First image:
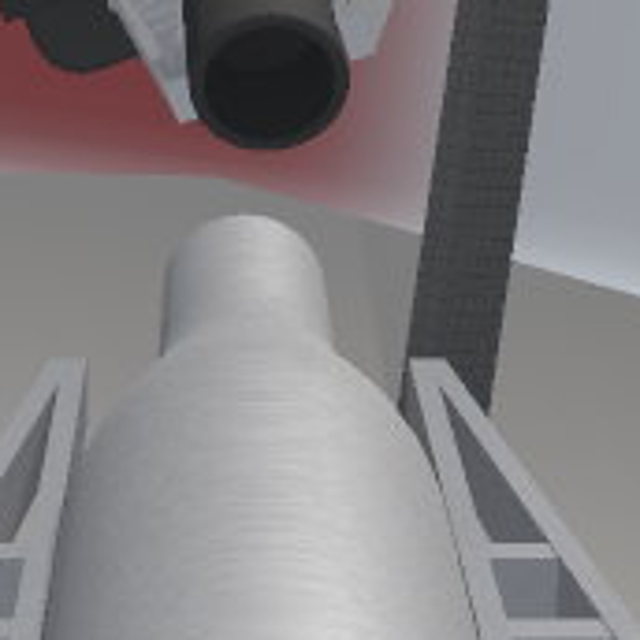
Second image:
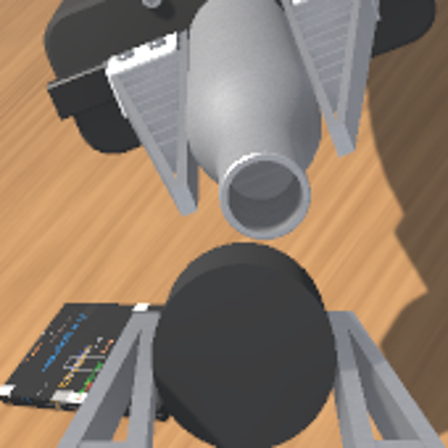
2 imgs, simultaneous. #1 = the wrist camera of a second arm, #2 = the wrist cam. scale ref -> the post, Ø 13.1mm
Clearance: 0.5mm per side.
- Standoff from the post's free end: 47 mm
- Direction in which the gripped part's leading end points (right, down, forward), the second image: [0.03, 0.04, 1.00]
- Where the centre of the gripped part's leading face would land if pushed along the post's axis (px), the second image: [233, 185]

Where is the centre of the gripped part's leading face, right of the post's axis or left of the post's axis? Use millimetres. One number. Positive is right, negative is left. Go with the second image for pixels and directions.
-4

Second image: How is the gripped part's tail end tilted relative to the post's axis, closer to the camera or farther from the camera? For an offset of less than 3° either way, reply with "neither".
Closer
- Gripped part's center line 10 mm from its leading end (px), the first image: [262, 38]
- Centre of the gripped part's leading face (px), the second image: [244, 323]
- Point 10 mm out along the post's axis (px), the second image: [268, 220]
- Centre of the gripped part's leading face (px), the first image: [269, 84]

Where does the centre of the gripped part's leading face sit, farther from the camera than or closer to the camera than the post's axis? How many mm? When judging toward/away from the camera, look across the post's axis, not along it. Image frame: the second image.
2 mm closer

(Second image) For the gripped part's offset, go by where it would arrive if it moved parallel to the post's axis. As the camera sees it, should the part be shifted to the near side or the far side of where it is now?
the far side
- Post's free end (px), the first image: [243, 289]
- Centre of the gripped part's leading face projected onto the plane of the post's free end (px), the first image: [288, 251]
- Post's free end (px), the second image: [265, 196]
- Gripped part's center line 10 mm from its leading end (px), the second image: [244, 341]

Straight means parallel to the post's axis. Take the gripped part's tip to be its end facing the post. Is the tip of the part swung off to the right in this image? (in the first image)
Yes.

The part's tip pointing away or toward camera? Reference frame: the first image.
away
